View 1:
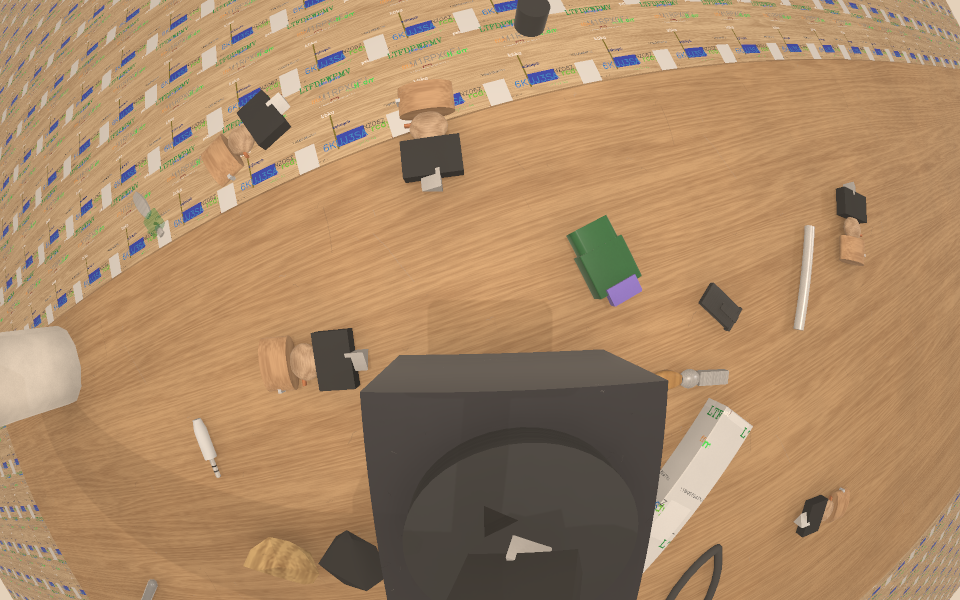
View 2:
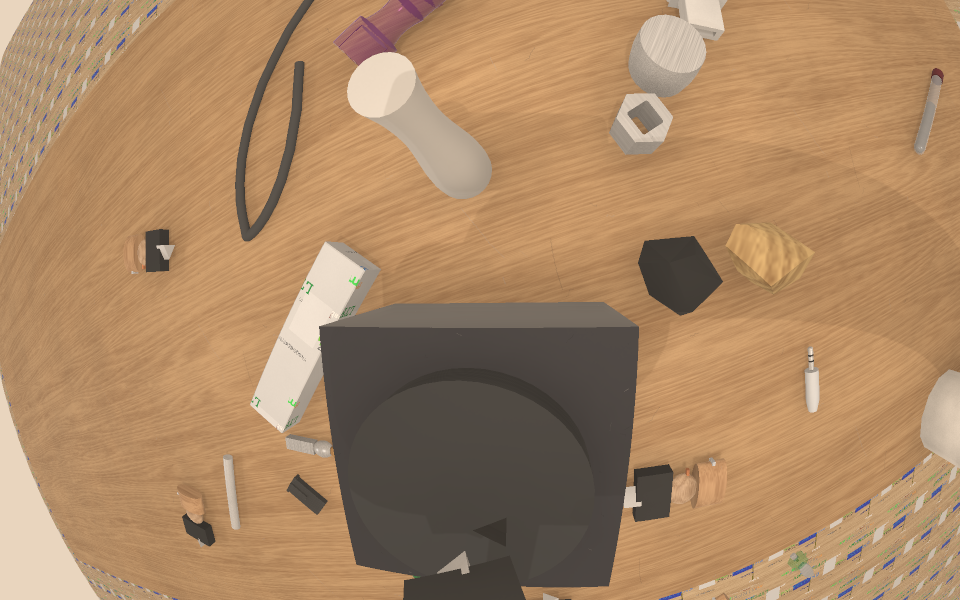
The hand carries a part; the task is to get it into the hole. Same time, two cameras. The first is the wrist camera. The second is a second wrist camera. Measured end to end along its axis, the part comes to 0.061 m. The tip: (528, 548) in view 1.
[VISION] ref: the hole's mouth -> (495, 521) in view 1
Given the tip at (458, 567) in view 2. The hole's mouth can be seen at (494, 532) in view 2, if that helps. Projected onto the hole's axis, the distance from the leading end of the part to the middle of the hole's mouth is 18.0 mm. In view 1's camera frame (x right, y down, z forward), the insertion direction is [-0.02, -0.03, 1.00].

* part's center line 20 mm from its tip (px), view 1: (515, 597)
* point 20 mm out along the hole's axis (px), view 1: (499, 557)
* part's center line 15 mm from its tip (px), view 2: (463, 598)
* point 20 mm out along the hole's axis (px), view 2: (486, 571)
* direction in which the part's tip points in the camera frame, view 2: [-0.13, 0.01, 0.99]
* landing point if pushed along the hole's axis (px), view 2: (469, 532)
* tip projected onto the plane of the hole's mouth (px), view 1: (521, 517)
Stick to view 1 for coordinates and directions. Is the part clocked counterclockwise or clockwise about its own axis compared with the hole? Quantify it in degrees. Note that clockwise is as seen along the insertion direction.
counterclockwise, 12 degrees
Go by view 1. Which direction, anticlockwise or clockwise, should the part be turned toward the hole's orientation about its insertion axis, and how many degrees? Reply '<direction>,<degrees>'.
clockwise,12
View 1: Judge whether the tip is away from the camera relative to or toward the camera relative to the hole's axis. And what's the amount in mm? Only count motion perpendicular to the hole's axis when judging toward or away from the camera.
0.0 mm
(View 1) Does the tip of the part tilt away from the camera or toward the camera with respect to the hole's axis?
toward
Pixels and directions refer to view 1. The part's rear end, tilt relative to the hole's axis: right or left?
left
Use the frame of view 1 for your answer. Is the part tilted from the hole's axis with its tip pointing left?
no
